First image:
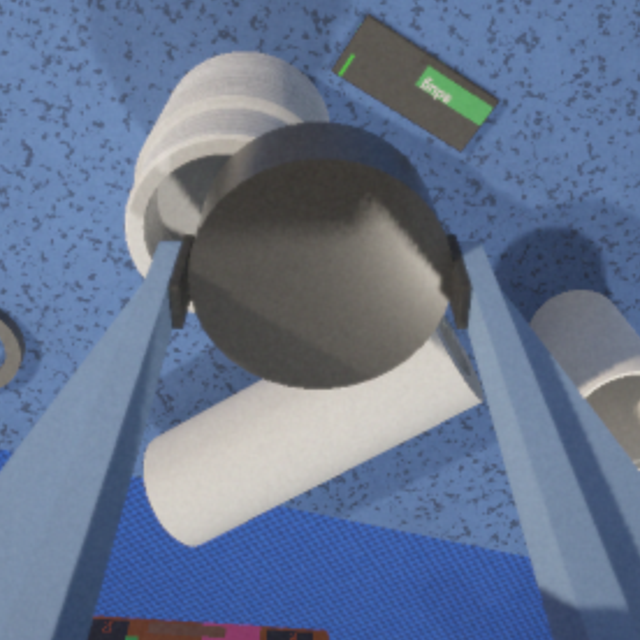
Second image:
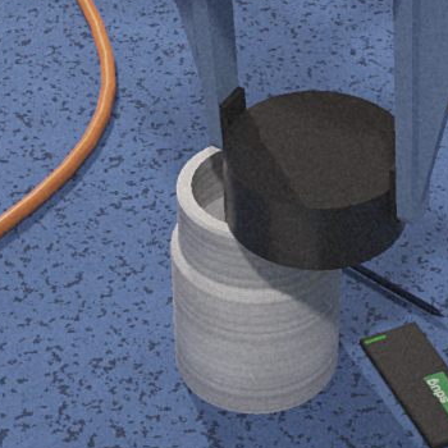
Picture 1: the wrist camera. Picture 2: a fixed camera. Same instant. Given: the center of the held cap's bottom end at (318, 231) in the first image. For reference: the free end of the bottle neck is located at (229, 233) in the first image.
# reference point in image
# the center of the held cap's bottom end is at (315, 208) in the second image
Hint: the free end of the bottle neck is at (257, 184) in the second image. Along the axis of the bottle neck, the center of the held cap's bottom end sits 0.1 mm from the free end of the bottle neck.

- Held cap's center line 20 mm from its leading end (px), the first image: (320, 274)
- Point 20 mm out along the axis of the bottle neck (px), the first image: (221, 276)
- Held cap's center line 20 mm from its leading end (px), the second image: (317, 154)
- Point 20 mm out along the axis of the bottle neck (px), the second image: (257, 131)
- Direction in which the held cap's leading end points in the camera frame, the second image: [-0.02, 0.81, 0.59]
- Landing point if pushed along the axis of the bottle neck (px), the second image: (315, 208)
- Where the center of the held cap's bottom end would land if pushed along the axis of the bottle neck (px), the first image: (318, 231)

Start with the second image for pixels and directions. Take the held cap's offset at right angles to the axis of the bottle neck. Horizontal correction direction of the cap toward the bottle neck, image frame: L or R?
L

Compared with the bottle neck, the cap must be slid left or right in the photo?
Left

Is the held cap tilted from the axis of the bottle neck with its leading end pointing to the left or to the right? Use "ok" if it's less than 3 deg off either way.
ok

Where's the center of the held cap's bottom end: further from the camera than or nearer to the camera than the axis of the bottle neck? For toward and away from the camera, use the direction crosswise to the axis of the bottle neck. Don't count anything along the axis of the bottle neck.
Nearer
